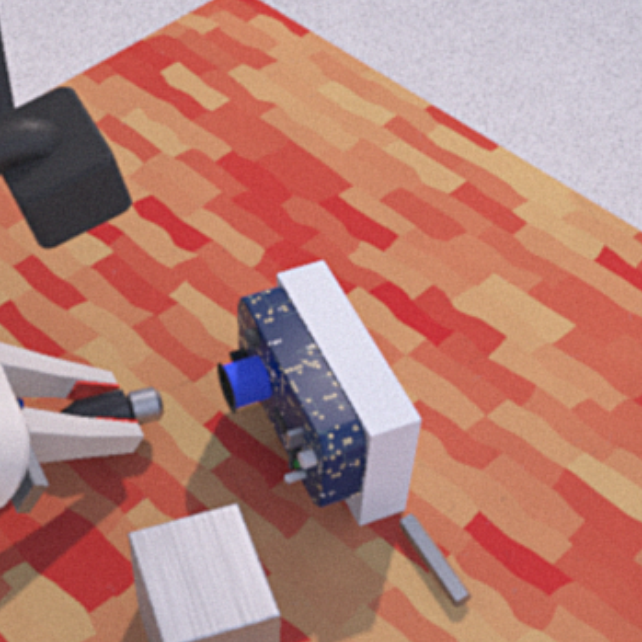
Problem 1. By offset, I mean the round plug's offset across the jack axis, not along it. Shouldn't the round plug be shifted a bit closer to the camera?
Yes
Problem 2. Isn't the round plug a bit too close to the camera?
No
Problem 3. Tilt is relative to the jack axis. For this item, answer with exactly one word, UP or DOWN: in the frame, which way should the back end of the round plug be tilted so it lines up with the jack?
DOWN
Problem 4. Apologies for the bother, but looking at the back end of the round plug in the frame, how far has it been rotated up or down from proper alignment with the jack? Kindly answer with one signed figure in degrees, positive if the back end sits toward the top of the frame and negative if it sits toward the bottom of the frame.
+4°
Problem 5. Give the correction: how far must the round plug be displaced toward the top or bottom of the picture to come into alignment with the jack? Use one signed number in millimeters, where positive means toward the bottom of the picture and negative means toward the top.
+2.4 mm
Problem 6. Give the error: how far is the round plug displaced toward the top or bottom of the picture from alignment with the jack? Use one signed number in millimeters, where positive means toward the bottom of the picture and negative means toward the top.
-2.4 mm
